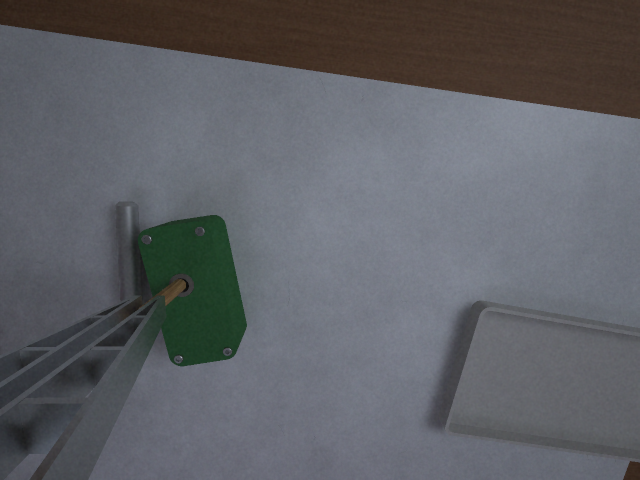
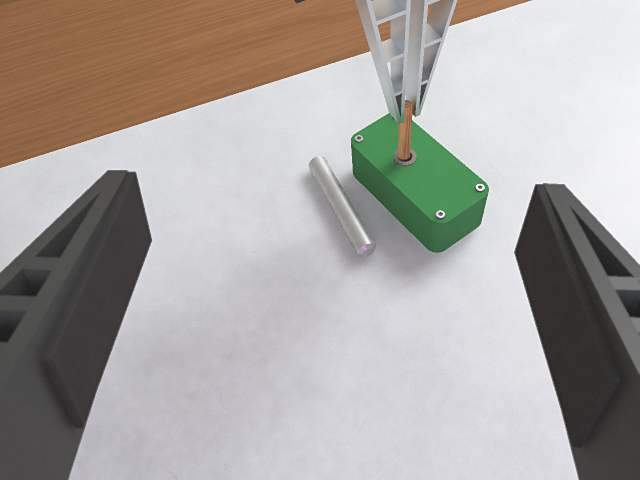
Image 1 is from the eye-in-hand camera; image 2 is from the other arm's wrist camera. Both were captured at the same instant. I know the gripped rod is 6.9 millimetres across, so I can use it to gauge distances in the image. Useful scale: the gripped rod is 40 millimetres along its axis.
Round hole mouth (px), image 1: (181, 285)
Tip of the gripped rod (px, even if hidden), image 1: (180, 284)
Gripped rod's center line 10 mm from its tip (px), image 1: (172, 291)
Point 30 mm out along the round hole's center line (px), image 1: (154, 308)
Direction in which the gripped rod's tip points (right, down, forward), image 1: [-0.03, -0.20, 0.98]
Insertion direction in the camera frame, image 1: [-0.03, -0.20, 0.98]
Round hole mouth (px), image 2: (405, 156)
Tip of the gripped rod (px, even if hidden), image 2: (403, 155)
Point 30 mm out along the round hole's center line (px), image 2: (406, 118)
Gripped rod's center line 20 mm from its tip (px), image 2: (404, 131)
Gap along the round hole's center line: 0 mm
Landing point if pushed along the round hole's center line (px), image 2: (403, 155)
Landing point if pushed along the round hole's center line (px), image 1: (180, 284)
